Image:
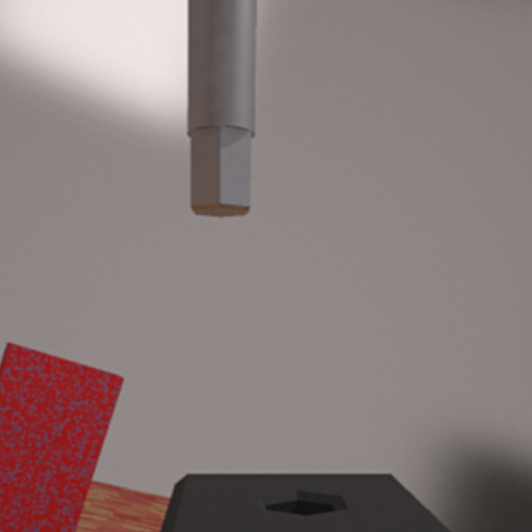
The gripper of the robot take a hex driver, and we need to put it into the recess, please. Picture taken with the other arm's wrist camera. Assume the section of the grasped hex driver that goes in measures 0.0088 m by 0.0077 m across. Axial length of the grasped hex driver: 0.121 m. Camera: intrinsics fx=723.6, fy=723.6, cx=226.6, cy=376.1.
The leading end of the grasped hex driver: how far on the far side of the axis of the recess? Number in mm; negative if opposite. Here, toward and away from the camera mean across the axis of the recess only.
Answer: 10.0
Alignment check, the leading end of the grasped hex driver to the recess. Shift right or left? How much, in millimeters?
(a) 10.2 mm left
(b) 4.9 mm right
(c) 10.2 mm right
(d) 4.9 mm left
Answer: c
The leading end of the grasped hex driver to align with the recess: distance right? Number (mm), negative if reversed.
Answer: 10.2
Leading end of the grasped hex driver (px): (220, 213)
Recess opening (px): (301, 502)
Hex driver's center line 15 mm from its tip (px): (221, 95)
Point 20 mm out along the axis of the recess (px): (302, 335)
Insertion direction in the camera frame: [0.00, 1.00, 0.08]
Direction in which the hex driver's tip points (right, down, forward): [-0.01, 1.00, 0.07]
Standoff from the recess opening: 35.7 mm
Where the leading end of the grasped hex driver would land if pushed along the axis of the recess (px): (220, 482)
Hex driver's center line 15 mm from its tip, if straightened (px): (220, 94)
